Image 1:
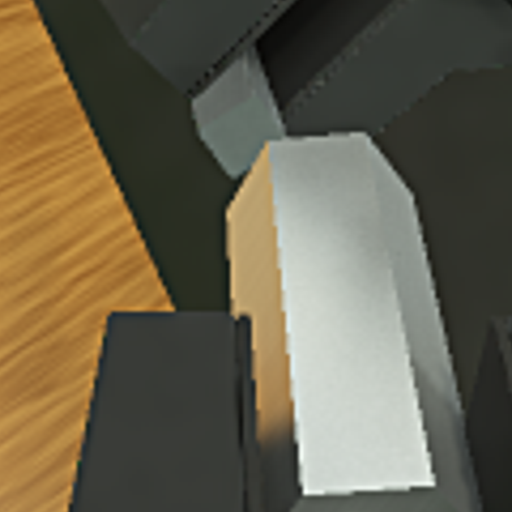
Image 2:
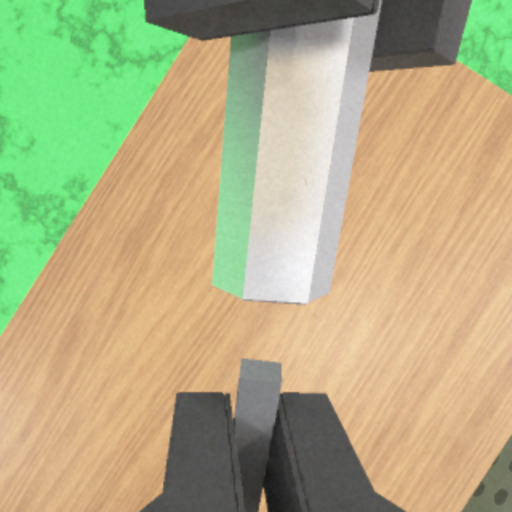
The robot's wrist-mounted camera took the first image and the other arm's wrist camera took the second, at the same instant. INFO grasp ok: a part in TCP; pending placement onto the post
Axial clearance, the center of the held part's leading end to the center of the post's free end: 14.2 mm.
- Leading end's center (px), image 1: (318, 200)
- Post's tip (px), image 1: (244, 137)
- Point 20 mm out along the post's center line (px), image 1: (282, 262)
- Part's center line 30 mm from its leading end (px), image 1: (358, 480)
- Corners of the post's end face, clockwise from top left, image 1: (196, 130), (256, 93), (290, 144), (232, 179)
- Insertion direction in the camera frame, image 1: [-0.11, -0.61, 0.78]
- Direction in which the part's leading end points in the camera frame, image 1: [0.00, -0.68, 0.74]
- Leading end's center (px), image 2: (270, 291)
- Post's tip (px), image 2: (260, 370)
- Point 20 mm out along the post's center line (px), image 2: (280, 237)
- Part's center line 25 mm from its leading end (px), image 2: (299, 61)
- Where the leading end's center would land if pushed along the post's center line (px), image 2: (256, 383)
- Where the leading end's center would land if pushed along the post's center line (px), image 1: (287, 117)
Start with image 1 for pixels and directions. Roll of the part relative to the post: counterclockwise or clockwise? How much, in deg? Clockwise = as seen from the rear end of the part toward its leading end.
Counterclockwise, 34 degrees
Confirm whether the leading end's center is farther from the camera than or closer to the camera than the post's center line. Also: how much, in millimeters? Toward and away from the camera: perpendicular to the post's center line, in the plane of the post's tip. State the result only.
Closer, 0.5 mm
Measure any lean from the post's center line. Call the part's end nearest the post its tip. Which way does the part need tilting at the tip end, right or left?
Left
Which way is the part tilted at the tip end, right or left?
Right
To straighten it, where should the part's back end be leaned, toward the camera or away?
It should be leaned toward the camera.
